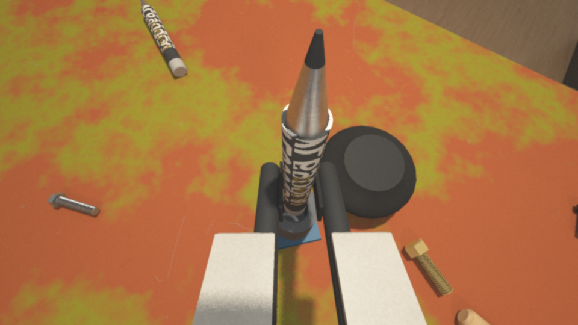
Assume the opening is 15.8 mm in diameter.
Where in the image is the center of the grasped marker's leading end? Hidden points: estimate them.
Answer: (294, 205)
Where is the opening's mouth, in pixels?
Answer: (294, 207)
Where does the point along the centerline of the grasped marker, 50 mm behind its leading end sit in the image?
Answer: (299, 173)
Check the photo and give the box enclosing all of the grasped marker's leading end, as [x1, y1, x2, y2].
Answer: [285, 196, 303, 214]
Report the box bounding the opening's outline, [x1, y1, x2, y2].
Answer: [281, 194, 308, 221]
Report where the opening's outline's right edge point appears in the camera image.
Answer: (308, 207)
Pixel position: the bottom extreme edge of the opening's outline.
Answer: (295, 221)
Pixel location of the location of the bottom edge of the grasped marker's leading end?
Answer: (294, 214)
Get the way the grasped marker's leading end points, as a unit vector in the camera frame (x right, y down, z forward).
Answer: [0.00, 0.41, 0.91]
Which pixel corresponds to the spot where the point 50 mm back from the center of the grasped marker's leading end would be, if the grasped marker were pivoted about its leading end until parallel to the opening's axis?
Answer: (299, 172)
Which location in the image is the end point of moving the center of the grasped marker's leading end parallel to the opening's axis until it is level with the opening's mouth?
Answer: (294, 205)
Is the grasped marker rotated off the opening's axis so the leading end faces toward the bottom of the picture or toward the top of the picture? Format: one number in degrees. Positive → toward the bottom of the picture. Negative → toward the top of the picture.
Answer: 0
